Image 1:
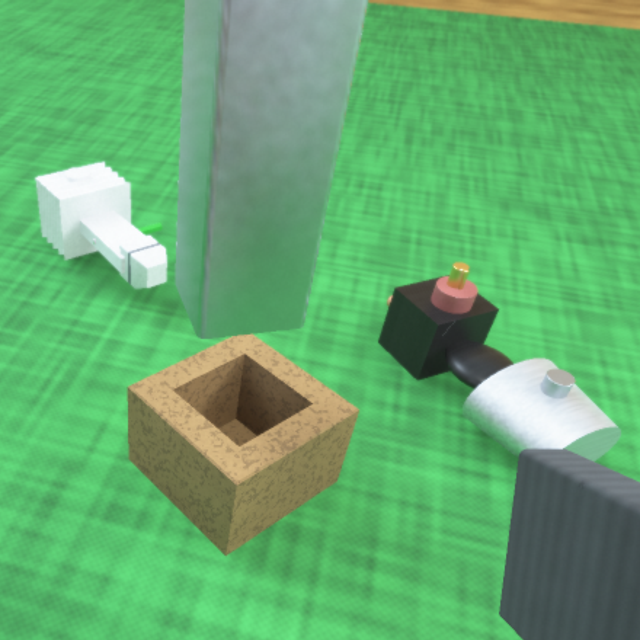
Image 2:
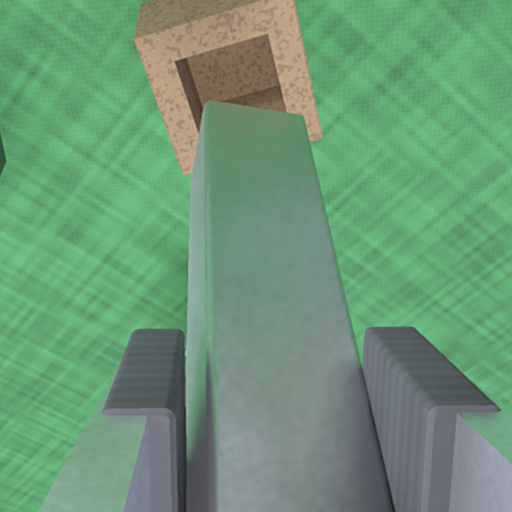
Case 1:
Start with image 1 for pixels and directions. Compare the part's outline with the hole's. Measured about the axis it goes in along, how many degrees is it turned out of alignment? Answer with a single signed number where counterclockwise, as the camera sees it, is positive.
-26 degrees

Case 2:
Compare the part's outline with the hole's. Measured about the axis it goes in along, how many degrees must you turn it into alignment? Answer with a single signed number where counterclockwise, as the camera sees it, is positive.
+26 degrees

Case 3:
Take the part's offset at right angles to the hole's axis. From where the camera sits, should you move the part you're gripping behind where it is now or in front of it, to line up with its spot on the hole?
In front

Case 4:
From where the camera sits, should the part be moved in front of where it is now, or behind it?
in front

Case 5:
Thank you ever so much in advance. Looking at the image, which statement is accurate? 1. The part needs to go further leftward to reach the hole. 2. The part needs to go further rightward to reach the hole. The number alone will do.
2

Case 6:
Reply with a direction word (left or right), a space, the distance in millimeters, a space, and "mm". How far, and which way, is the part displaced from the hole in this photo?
left 3.4 mm

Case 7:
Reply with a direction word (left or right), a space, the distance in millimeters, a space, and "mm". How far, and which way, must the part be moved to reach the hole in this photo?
right 3.4 mm

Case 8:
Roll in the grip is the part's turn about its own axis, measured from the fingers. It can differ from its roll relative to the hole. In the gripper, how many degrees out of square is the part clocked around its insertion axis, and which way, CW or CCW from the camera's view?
10° CW

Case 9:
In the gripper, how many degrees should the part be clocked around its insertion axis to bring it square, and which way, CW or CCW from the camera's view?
10° CCW

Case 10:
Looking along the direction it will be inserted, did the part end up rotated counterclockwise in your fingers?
No
